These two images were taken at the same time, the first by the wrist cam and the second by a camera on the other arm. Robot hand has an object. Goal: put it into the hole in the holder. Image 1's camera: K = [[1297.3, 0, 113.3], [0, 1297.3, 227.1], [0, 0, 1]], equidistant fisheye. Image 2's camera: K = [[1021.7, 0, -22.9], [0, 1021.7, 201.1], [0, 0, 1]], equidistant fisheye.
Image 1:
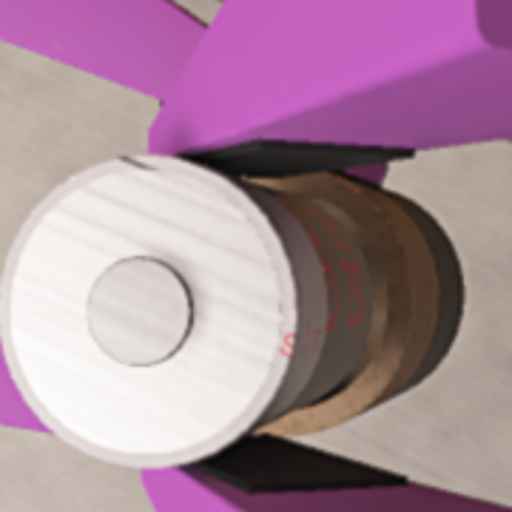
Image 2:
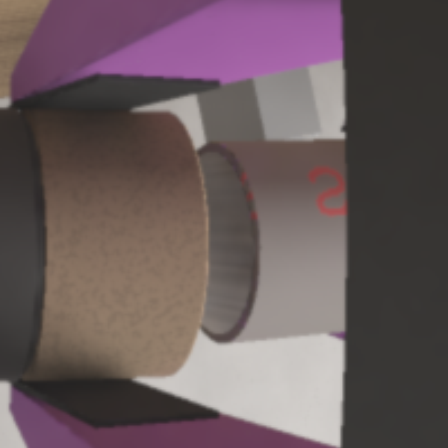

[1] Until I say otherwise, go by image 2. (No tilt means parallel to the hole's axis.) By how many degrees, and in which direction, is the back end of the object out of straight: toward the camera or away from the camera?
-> 4.4°, away from the camera
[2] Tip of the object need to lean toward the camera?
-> No
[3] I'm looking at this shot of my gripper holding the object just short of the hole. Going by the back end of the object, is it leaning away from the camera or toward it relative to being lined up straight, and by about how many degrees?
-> Away from the camera, 4.4°
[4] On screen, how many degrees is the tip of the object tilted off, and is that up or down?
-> 2.6°, down
